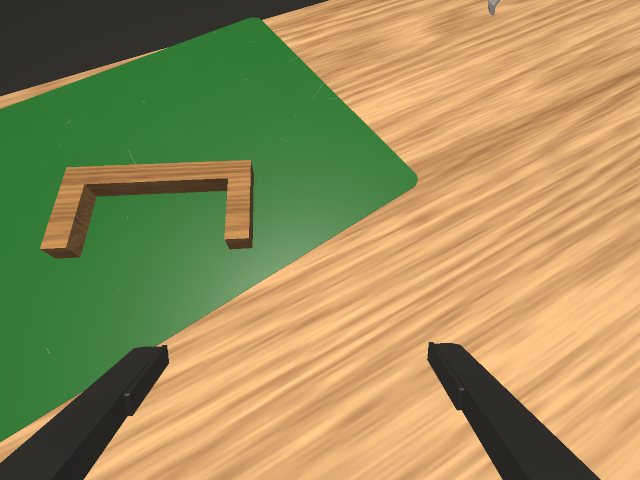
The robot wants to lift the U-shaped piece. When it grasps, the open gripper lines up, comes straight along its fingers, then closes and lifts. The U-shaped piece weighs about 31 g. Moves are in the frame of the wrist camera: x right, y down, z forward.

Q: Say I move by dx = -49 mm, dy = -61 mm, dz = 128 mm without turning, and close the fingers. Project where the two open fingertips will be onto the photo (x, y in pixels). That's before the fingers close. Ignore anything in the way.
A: (181, 196) and (293, 196)

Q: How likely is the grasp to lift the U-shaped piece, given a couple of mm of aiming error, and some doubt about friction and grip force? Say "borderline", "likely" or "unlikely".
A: unlikely
